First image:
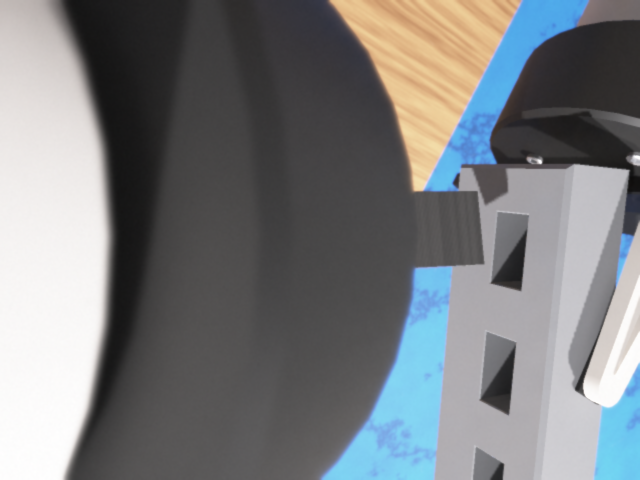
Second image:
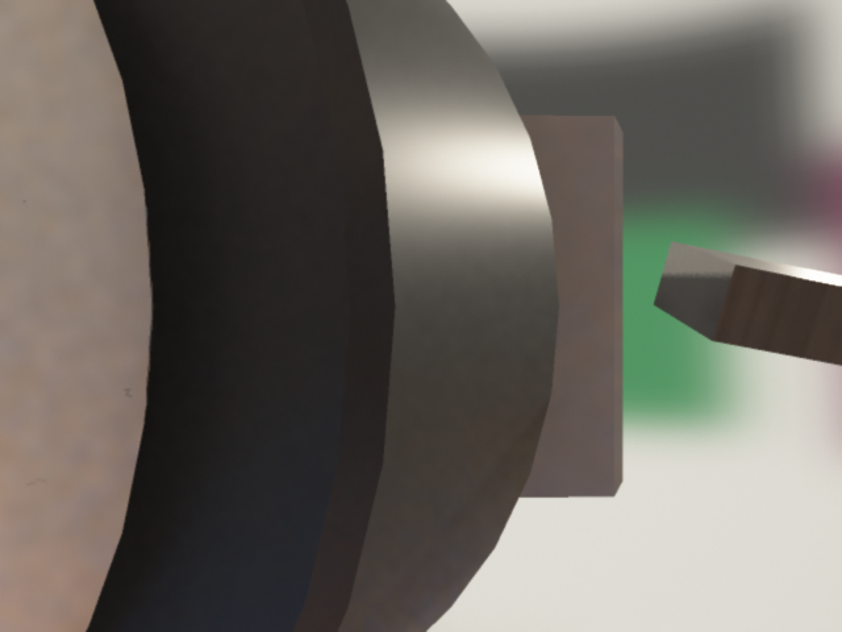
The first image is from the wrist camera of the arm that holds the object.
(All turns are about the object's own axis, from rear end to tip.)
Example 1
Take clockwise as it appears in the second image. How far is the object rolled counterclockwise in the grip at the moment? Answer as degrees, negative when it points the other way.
-6.4
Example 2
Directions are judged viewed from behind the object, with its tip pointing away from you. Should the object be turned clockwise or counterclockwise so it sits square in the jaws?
Clockwise
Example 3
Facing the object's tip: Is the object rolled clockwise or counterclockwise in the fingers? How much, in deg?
6.4° clockwise
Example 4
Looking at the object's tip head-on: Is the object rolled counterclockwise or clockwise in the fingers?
Clockwise
